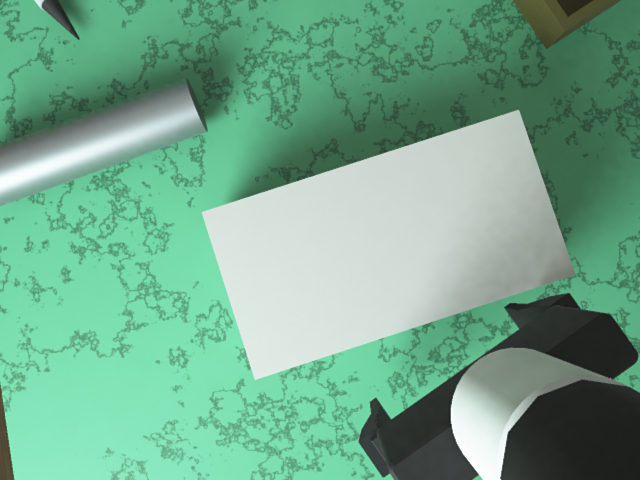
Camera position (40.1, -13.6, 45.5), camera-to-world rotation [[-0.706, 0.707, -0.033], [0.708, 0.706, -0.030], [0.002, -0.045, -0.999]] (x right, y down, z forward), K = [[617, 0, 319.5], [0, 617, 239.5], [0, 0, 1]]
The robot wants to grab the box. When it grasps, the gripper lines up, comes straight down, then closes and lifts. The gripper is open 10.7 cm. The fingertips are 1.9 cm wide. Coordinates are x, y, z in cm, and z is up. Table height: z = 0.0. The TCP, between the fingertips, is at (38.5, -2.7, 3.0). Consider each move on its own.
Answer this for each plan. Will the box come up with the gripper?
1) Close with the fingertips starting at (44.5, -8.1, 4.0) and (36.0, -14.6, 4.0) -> No.
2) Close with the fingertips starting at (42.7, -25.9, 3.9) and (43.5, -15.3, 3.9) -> No.
